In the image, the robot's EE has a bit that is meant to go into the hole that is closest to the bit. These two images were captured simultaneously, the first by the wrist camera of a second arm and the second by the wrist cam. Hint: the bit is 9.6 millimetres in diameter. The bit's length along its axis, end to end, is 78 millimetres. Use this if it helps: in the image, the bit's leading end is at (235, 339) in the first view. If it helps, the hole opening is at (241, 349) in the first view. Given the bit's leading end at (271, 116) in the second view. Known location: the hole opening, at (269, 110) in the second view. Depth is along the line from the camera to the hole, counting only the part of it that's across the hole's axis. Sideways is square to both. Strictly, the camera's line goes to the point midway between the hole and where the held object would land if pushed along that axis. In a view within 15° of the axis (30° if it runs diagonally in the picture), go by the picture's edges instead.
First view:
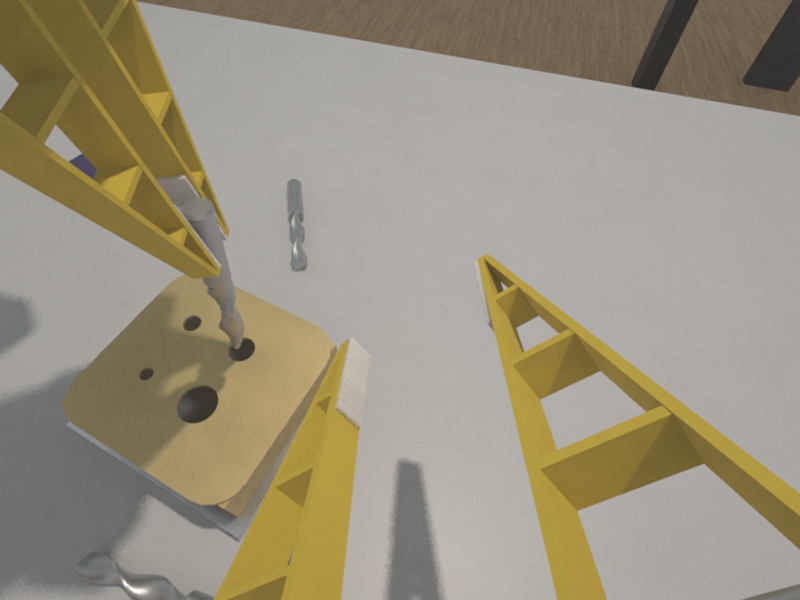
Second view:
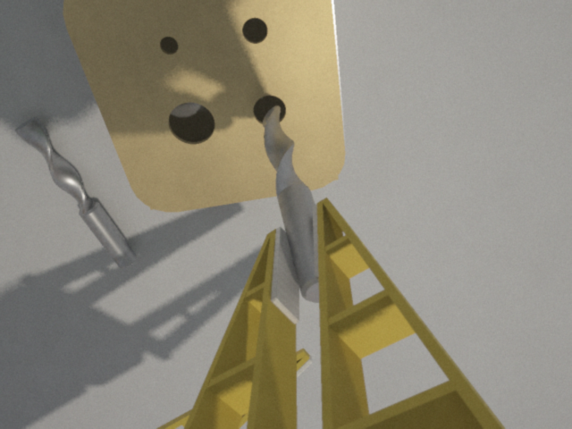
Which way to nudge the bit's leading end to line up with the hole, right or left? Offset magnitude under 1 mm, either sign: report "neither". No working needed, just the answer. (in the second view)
neither

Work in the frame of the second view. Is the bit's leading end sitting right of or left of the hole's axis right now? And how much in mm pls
0 mm

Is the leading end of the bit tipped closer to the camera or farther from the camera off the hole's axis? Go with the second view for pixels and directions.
Closer

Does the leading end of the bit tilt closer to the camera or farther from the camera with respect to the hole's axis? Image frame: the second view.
Closer
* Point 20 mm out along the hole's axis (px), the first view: (227, 326)

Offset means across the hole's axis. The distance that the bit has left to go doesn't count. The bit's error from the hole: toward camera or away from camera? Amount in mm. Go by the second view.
Toward camera, 1 mm.

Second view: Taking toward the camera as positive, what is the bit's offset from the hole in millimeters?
1 mm
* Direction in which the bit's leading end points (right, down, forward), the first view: [-0.14, 0.57, 0.81]
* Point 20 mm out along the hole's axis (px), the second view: (272, 137)
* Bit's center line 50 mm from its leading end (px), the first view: (213, 265)
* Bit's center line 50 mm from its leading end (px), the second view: (299, 213)
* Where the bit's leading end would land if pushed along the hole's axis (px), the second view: (270, 107)
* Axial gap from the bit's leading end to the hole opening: 7 mm

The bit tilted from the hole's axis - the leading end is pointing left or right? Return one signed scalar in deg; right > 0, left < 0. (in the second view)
-6

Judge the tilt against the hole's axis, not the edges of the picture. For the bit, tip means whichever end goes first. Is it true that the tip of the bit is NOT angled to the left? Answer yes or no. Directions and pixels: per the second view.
no
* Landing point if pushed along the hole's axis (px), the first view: (240, 347)

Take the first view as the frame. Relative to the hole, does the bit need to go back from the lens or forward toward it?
Forward toward the lens, 1 mm.

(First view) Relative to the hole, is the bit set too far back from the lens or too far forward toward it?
Too far back from the lens, 1 mm.
